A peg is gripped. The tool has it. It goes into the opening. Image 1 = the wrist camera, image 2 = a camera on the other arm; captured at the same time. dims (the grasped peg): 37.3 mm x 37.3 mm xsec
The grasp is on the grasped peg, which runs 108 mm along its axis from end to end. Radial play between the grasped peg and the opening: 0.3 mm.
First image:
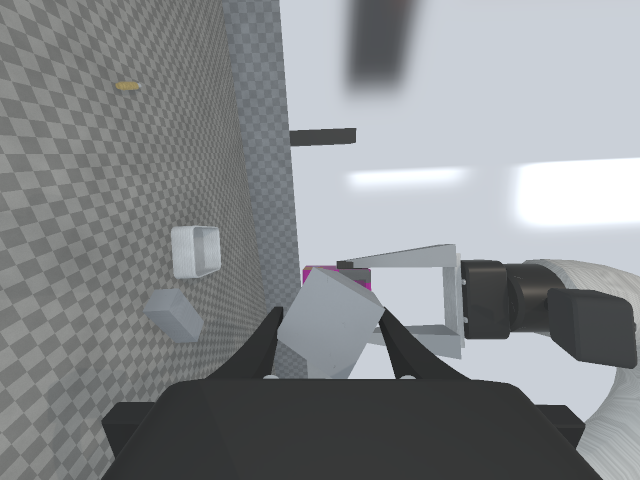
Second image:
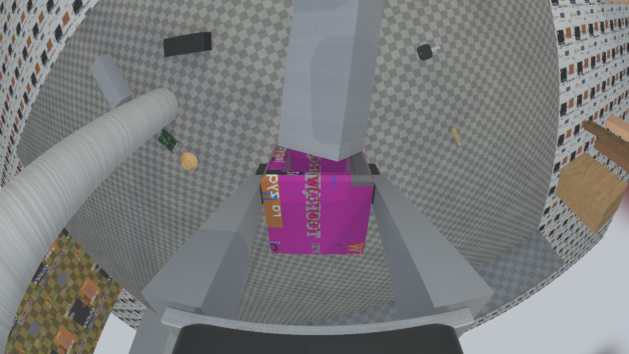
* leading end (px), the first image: [345, 299]
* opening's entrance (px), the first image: [344, 301]
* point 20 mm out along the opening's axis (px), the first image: [347, 306]
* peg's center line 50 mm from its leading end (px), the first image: [339, 306]
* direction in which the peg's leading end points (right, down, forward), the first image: [0.19, 0.16, 0.97]
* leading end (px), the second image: [322, 148]
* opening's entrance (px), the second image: [318, 156]
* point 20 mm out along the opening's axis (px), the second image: [318, 123]
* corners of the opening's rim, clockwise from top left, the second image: [290, 143], [346, 144], [353, 171], [282, 171]
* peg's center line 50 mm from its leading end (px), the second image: [333, 62]
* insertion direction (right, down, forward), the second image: [0.00, 0.89, 0.45]
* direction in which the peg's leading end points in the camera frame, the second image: [-0.12, 0.95, 0.29]
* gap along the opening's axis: 5.1 mm
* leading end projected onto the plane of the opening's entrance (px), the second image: [322, 155]
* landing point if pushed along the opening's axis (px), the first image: [344, 298]

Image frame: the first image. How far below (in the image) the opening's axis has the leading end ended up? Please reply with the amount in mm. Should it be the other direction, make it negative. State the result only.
-2.7

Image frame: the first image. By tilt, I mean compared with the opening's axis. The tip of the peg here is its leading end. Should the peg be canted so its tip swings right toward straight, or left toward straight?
Left

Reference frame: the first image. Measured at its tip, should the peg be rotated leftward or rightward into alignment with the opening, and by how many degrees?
Leftward, 10°

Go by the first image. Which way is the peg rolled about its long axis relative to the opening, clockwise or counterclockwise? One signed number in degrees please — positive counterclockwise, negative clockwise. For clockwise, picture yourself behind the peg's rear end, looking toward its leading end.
-30

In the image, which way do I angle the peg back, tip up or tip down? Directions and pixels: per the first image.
Tip up

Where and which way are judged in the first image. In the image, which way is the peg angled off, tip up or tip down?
Tip down

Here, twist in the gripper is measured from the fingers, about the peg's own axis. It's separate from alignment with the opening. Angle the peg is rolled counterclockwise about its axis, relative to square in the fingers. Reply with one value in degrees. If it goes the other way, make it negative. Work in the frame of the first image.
-31

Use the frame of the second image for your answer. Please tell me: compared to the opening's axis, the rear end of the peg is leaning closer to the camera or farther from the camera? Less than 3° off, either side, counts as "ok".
farther

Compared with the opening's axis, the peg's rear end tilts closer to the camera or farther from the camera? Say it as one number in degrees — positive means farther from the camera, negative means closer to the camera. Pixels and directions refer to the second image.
10
